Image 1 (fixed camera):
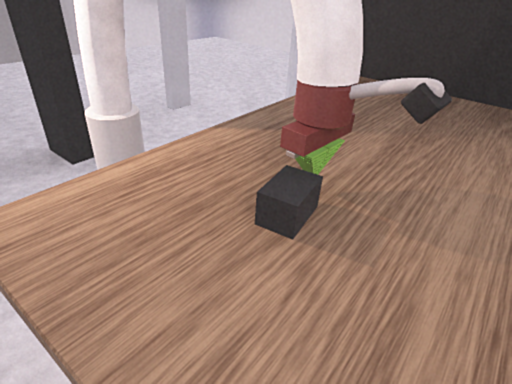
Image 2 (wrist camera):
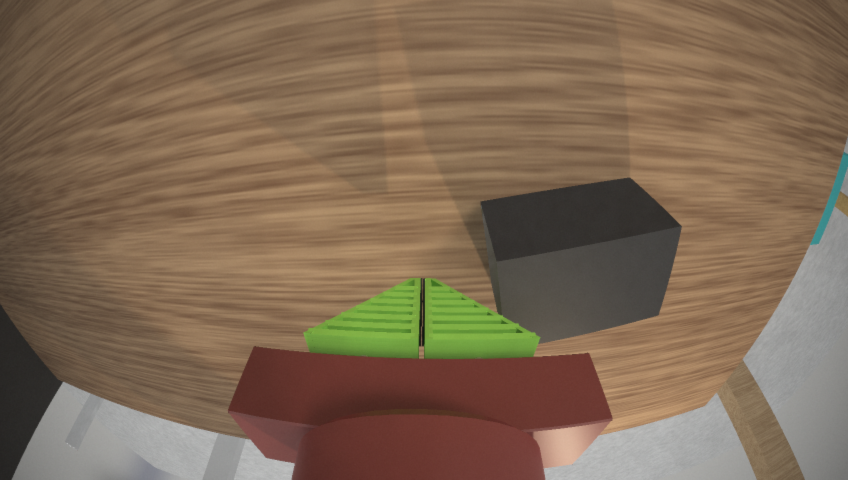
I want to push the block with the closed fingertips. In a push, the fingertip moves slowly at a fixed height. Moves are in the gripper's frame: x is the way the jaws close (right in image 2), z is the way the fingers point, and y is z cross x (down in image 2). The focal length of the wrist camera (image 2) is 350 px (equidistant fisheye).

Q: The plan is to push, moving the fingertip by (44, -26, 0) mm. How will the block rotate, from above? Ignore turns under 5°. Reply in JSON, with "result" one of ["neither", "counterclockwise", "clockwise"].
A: {"result": "clockwise"}

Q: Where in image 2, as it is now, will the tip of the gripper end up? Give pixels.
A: (536, 240)

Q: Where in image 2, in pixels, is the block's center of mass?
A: (575, 259)
